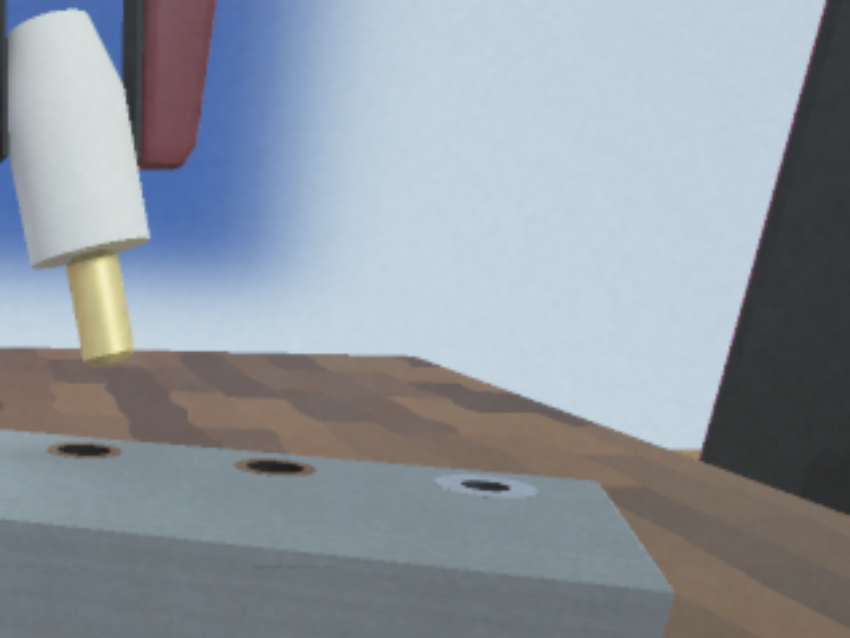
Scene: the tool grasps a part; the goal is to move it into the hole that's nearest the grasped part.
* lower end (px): (110, 362)
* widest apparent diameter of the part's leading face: 37 px
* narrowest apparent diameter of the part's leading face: 1 px
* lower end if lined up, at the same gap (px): (88, 366)
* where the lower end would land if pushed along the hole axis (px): (105, 445)
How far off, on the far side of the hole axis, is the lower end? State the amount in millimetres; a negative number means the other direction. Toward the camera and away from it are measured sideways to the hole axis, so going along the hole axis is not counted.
3.2
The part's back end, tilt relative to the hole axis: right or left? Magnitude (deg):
14 degrees left
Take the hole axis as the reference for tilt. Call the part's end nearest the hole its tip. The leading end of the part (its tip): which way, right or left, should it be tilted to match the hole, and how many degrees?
Left, 14°
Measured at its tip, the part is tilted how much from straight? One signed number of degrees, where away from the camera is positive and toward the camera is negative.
-8°
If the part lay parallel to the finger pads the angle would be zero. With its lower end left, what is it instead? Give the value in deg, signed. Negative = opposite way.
-11
